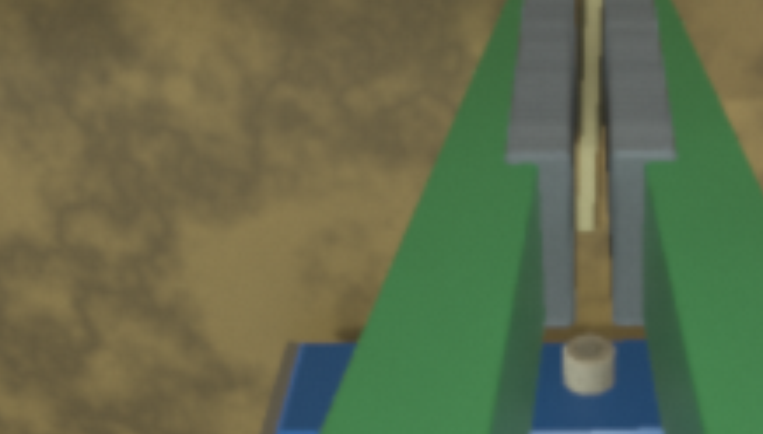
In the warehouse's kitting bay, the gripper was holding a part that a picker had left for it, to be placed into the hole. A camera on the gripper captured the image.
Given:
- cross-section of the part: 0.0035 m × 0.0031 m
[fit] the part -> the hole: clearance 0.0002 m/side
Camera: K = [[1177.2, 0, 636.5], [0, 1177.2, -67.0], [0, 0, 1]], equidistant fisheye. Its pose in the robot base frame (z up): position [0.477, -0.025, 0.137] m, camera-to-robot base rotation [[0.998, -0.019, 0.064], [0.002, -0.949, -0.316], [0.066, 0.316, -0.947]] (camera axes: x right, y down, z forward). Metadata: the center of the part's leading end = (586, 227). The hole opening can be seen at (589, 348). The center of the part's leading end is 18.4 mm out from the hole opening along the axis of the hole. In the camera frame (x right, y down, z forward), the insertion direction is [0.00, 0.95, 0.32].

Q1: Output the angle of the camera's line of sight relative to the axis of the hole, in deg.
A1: 51

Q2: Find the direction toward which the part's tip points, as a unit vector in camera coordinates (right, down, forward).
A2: [-0.04, 0.97, 0.24]

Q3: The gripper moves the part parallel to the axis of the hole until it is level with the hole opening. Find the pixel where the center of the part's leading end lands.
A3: (588, 340)

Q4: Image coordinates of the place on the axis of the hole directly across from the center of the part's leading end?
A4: (586, 235)

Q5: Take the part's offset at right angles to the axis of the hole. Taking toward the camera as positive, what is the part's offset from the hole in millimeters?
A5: -2 mm

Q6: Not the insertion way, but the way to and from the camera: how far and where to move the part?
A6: 2 mm closer to the camera

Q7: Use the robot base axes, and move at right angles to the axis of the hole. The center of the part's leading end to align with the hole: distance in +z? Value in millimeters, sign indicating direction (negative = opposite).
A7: 2

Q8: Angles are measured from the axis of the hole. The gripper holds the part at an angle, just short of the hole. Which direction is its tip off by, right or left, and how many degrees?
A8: Left, 3 degrees

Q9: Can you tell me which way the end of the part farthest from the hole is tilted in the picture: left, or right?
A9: Right

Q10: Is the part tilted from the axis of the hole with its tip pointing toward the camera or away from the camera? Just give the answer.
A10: Toward

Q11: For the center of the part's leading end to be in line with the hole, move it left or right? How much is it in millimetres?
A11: 0 mm

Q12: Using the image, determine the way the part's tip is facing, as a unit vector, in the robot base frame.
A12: [-0.05, -1.00, 0.08]

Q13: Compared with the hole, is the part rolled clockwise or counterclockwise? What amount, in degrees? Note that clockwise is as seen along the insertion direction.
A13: Unclear from this view: somewhere between 12° clockwise and 39° counterclockwise. A closer look or another angle would help.

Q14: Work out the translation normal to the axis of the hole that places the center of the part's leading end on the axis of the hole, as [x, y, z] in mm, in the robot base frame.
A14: [0.0, 0.0, 1.9]
